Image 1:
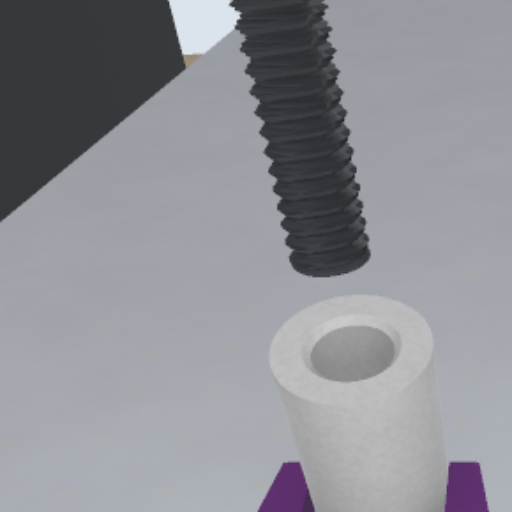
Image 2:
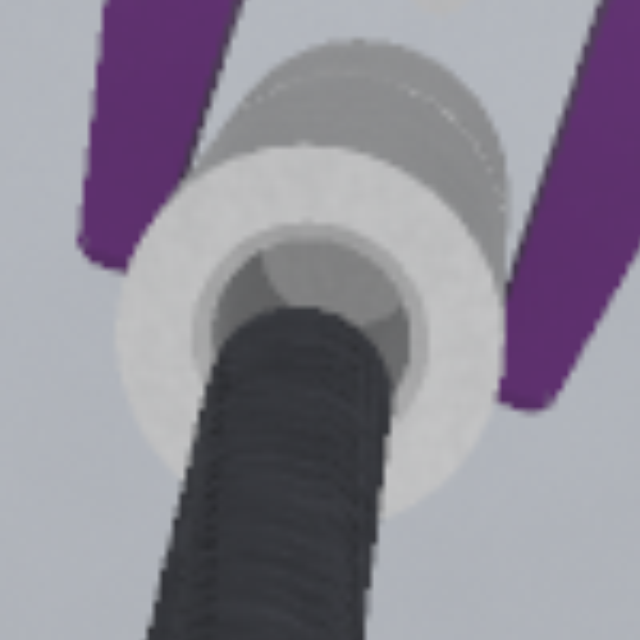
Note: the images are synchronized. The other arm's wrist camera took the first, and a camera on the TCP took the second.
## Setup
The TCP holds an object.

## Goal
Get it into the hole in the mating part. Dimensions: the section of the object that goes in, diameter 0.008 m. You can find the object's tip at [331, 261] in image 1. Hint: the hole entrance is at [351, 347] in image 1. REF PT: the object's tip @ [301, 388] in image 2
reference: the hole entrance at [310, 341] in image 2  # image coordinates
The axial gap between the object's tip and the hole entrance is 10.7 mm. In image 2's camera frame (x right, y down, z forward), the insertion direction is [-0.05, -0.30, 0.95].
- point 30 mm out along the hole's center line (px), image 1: [291, 62]
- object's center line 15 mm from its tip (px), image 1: [298, 97]
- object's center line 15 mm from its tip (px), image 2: [274, 538]
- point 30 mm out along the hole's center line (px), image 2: [269, 462]
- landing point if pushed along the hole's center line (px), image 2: [314, 349]
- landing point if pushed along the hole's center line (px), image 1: [349, 345]
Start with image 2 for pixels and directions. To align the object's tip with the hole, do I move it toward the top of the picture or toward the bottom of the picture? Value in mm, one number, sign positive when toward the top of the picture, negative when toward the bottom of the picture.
+0.4
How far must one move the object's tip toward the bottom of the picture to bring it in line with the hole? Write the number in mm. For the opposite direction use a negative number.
-0.4
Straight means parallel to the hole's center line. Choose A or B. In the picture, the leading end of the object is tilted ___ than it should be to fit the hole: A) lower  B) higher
B
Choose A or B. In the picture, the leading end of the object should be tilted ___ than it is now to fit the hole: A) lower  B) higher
A
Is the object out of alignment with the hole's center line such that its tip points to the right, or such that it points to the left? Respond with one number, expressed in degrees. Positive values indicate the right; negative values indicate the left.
+1
